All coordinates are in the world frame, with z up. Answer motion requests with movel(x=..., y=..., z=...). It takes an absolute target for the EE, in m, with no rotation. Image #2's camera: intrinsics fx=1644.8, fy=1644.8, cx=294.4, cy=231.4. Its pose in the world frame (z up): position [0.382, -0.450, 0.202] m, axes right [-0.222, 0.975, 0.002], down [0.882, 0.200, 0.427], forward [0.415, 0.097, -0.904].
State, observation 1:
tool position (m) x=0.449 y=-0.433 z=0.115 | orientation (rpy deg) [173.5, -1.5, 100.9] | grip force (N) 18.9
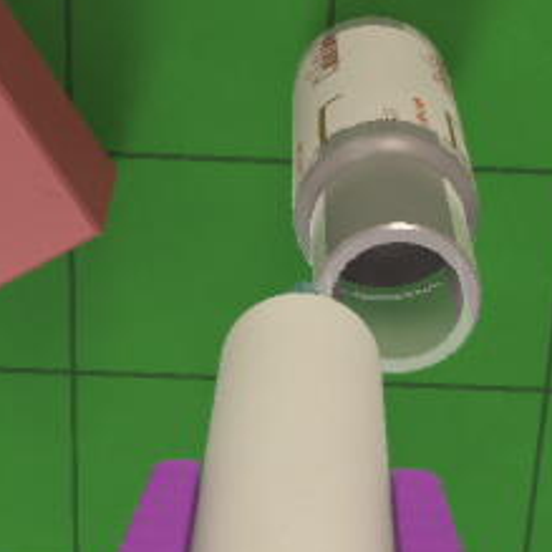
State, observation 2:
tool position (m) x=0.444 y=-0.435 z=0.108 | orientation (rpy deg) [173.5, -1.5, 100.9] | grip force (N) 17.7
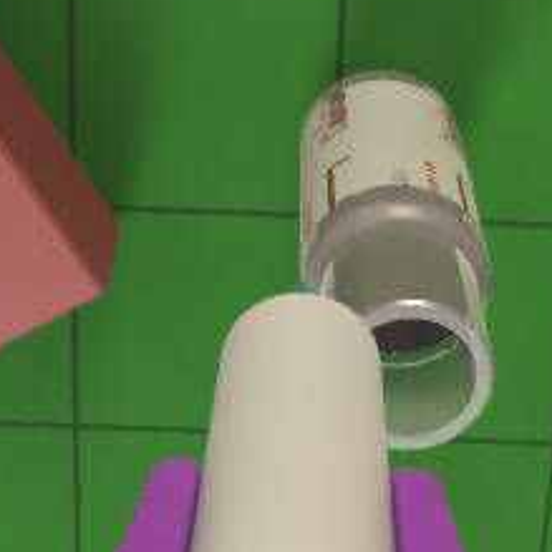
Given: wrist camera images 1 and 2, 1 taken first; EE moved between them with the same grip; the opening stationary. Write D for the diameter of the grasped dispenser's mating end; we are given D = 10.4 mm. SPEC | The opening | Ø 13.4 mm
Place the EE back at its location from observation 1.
movel(x=0.449, y=-0.433, z=0.115)
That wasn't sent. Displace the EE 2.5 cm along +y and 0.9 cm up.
movel(x=0.444, y=-0.410, z=0.117)
